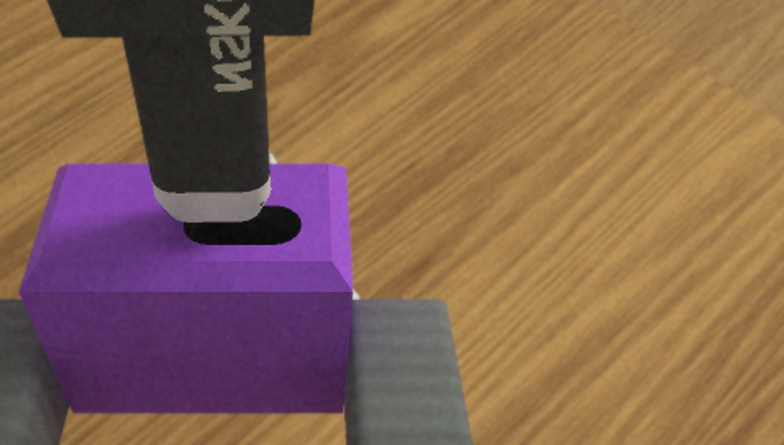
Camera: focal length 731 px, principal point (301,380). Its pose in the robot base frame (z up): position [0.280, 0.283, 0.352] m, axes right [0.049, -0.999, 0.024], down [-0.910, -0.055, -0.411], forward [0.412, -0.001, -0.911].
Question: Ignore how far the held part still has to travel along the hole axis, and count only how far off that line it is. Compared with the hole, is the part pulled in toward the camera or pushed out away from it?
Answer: Pushed out
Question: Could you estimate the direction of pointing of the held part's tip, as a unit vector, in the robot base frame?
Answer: [-0.20, -0.03, -0.98]
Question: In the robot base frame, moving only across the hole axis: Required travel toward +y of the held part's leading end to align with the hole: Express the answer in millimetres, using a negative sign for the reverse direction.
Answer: -2
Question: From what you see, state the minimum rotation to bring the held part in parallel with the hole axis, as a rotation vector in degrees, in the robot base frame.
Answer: [0, 1, 0]
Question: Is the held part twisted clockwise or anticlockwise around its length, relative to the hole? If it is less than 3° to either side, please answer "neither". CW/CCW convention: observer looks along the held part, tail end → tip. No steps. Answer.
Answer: neither
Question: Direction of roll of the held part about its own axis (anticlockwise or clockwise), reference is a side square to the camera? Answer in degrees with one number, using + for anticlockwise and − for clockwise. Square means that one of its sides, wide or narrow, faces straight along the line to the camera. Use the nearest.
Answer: -8
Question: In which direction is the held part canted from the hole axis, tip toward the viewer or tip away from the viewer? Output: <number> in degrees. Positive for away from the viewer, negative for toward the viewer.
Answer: 1
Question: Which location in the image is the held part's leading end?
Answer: (215,207)
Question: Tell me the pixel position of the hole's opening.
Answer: (242,224)
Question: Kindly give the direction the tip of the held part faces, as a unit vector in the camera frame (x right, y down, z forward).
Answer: [0.00, 0.58, 0.81]
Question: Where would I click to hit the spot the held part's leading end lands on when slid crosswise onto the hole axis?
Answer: (241,212)
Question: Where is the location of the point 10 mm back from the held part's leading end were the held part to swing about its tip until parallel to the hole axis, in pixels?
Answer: (201,98)
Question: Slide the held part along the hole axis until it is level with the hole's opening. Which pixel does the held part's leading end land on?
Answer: (216,219)
